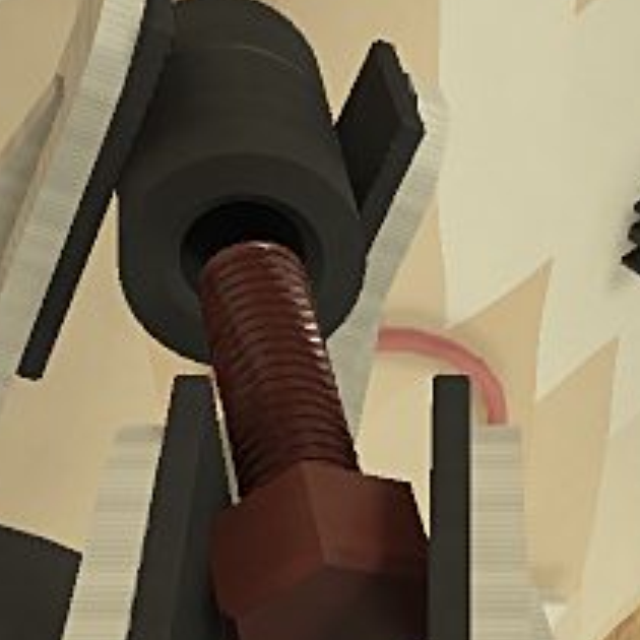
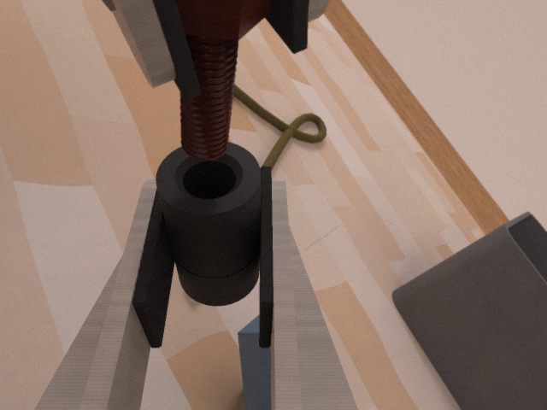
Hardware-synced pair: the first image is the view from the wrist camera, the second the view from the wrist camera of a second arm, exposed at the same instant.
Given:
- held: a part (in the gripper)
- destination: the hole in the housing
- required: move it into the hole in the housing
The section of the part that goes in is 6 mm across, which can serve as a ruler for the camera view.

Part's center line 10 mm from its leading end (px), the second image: [207, 83]
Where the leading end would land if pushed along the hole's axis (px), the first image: [246, 245]
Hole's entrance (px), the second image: [208, 174]
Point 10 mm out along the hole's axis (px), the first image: [257, 363]
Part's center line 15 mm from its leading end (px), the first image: [299, 479]
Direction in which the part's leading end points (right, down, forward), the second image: [-0.16, 0.56, 0.81]
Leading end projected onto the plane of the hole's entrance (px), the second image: [207, 167]
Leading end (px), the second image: [204, 144]
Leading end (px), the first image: [252, 282]
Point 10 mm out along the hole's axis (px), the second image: [202, 113]
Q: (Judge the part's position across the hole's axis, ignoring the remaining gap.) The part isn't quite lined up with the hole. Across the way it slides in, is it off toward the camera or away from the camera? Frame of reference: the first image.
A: toward
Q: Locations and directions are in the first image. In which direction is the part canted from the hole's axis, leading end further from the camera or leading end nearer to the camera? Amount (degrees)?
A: 9 deg nearer
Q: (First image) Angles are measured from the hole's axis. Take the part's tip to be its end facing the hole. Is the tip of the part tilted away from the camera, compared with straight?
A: No
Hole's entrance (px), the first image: [244, 266]
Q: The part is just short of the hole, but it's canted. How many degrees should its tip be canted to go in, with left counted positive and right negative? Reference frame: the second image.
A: -6°
